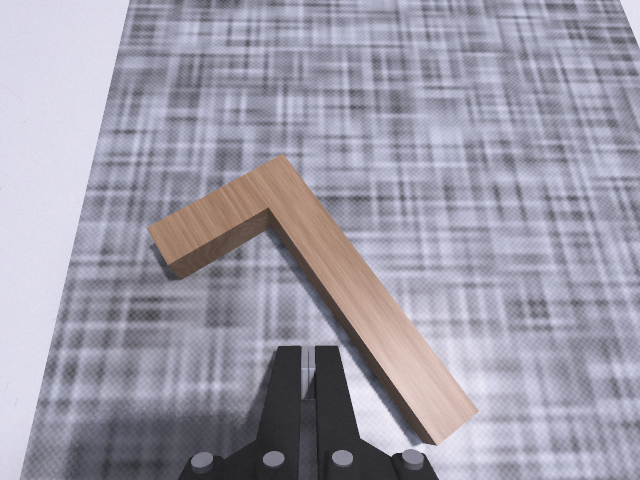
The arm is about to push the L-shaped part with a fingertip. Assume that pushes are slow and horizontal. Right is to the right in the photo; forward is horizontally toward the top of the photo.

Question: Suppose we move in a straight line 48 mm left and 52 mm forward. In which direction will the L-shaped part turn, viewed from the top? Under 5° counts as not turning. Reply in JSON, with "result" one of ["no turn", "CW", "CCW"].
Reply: {"result": "CW"}

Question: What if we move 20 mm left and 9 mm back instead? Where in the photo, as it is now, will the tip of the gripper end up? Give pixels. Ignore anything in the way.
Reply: [248, 386]
